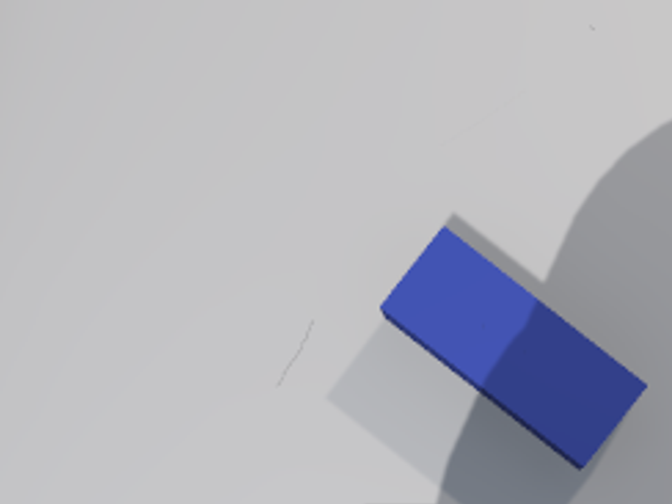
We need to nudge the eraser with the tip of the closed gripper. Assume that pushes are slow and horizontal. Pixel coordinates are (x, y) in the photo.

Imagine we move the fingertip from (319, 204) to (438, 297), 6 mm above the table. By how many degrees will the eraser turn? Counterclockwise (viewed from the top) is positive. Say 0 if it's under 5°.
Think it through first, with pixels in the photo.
In the photo, it goes mostly right.
The center of mass is at (513, 350).
The push's line passes through the center of mass.
Pushing right, through the center of mass, slides it with almost no turn.
Answer: 0
